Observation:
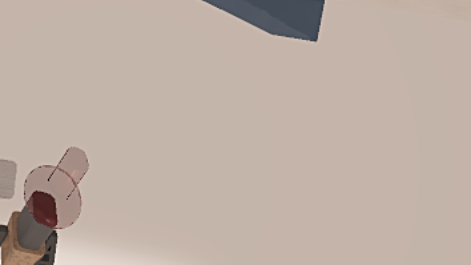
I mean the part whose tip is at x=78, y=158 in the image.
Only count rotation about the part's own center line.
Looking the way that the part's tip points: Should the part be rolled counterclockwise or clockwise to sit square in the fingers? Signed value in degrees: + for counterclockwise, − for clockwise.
-8
